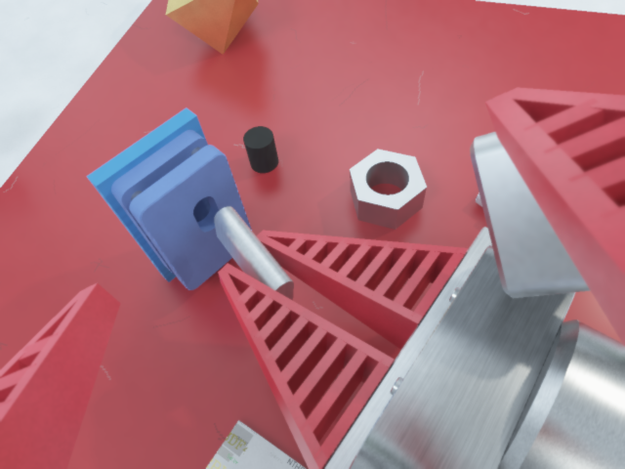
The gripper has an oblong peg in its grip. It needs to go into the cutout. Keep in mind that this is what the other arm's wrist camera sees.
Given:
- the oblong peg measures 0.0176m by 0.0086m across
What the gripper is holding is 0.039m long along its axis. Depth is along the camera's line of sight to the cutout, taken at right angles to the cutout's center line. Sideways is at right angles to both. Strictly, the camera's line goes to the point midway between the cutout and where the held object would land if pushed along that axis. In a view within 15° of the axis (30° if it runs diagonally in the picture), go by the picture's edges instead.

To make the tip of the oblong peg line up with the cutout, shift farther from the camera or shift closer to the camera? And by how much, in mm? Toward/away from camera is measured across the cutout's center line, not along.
closer, 0.6 mm

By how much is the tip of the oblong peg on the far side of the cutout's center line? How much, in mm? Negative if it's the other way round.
+0.6

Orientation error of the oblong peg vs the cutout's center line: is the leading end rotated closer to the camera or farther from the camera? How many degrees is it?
farther, 2°

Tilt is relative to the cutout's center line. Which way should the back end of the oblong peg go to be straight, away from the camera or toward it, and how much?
Away from the camera, 2 degrees.

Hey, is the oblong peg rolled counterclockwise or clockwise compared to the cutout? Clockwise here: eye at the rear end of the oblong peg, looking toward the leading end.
clockwise

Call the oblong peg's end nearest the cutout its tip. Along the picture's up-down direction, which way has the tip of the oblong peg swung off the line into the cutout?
Upward

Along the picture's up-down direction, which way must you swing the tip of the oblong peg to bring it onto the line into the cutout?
Downward

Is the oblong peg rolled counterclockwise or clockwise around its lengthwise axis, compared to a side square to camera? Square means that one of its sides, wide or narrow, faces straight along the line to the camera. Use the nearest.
clockwise

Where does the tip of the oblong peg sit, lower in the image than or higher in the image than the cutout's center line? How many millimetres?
higher, 2.1 mm

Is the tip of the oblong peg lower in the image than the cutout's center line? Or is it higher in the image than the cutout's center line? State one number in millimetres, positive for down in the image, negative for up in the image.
-2.1

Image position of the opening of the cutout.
[207, 214]

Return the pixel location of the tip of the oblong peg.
[225, 223]

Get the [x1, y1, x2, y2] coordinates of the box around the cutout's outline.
[193, 196, 220, 231]

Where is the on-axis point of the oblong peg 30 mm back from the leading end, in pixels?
[269, 278]

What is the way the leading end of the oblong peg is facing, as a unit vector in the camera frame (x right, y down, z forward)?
[-0.59, -0.66, 0.46]

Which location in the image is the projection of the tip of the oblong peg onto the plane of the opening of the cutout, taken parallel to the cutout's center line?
[211, 211]

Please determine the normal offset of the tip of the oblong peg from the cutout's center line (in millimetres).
2.2 mm
